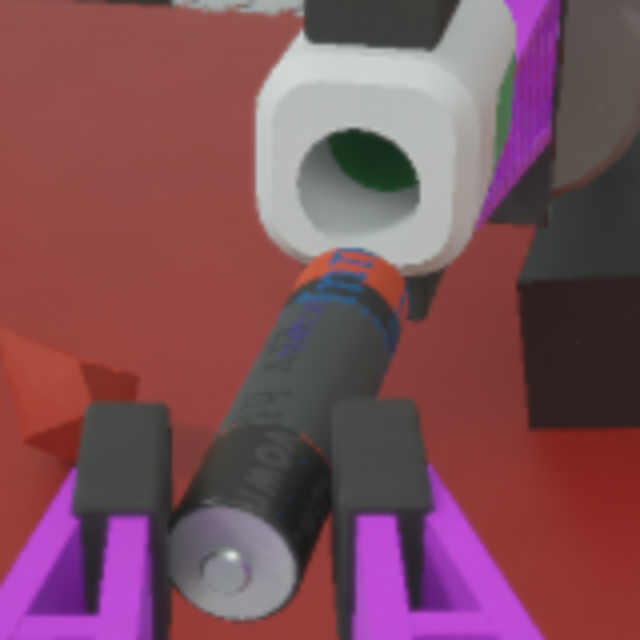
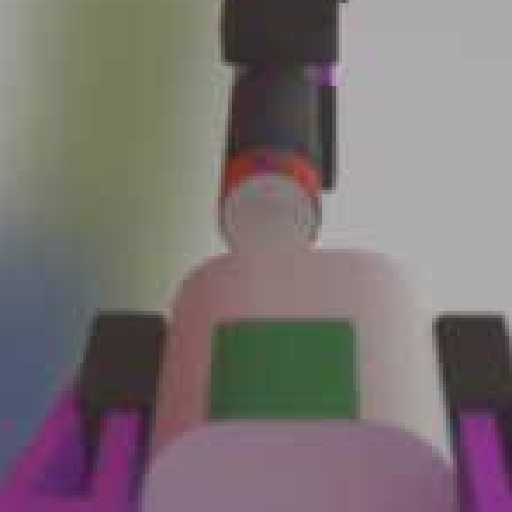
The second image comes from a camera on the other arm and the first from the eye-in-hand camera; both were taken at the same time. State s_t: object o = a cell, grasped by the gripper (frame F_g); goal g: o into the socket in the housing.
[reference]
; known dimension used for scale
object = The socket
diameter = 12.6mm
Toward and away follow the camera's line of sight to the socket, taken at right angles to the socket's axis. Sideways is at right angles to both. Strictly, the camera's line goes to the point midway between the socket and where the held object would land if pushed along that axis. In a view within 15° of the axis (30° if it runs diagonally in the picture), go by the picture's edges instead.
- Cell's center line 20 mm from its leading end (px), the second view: (272, 144)
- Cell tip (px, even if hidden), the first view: (353, 299)
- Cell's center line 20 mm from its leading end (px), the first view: (304, 404)
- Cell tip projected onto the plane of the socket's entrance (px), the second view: (264, 317)
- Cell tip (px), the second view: (269, 218)
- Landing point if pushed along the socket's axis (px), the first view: (396, 207)
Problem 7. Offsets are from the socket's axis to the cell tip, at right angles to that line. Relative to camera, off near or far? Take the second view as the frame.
Near
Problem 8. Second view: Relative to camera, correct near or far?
Far
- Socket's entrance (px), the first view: (357, 188)
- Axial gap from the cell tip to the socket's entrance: 21 mm
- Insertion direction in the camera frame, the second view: [0.01, 0.52, -0.85]
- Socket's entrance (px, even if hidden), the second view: (283, 356)
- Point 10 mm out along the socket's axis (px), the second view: (284, 305)
